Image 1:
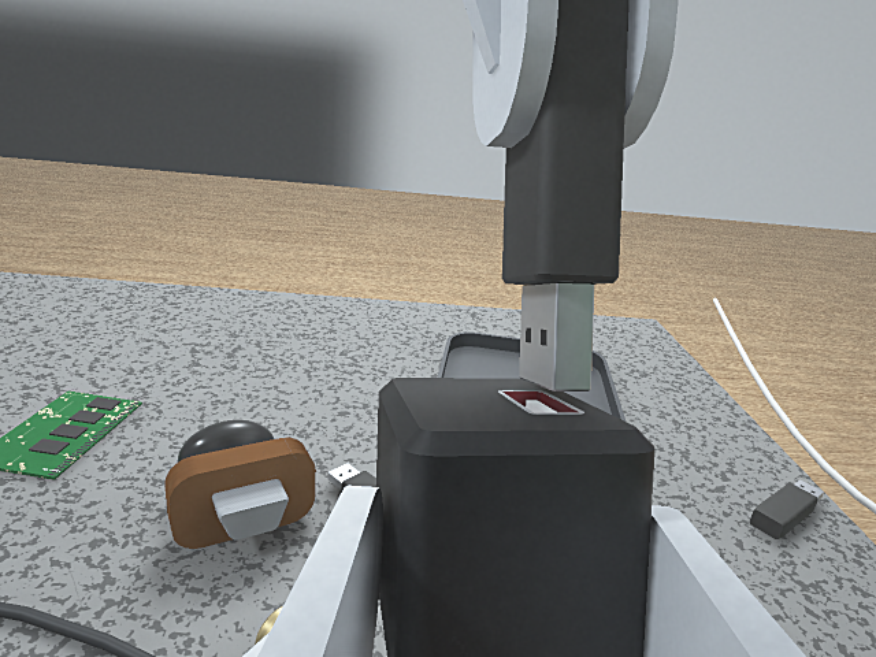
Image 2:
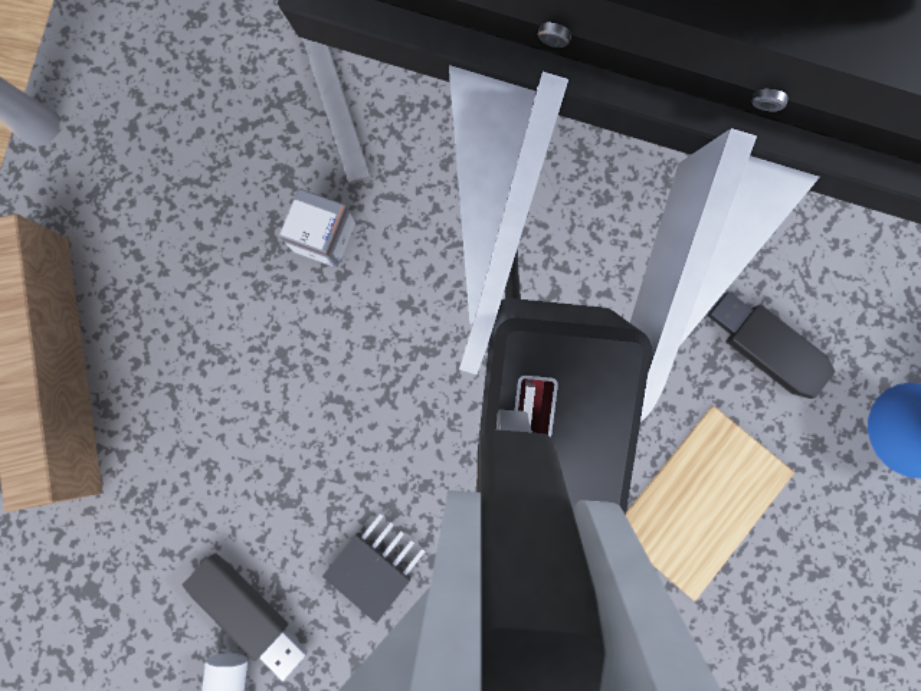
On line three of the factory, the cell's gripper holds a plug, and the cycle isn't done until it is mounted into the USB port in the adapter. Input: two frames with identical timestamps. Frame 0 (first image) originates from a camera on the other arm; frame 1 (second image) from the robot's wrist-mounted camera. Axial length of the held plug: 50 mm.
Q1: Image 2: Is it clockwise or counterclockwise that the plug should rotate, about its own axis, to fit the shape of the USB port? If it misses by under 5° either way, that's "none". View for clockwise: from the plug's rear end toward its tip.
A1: none
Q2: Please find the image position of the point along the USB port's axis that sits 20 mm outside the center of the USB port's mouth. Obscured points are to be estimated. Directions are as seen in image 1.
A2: (545, 219)
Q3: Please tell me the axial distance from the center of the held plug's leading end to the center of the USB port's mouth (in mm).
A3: 1.2 mm
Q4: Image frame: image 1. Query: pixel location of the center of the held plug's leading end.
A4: (552, 384)
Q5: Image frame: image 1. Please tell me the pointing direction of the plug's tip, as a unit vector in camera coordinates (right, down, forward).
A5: [-0.03, 1.00, 0.03]
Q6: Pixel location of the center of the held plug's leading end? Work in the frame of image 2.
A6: (509, 447)
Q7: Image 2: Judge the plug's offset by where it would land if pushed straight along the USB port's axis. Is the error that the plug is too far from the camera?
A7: Yes
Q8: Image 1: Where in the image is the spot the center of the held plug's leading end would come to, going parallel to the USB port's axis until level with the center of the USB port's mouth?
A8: (551, 394)
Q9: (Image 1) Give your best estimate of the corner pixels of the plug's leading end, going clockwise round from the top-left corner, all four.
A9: (518, 378), (551, 378), (591, 391), (553, 391)
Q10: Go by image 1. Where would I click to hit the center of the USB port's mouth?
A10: (537, 401)
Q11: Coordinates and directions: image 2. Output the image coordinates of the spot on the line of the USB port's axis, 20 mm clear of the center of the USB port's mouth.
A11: (546, 471)
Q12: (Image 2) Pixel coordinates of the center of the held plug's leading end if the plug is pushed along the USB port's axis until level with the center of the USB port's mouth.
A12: (508, 445)
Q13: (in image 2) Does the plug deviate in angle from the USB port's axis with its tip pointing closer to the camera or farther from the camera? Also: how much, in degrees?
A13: Closer, 2°
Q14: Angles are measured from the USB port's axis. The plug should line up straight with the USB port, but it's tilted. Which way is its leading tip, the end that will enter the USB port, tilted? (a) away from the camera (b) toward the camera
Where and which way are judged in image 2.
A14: b
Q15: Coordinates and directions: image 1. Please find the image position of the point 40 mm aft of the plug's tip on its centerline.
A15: (563, 43)
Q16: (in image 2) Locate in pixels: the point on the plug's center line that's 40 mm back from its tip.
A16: (526, 620)
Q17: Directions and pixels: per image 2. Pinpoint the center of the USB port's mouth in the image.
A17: (533, 419)
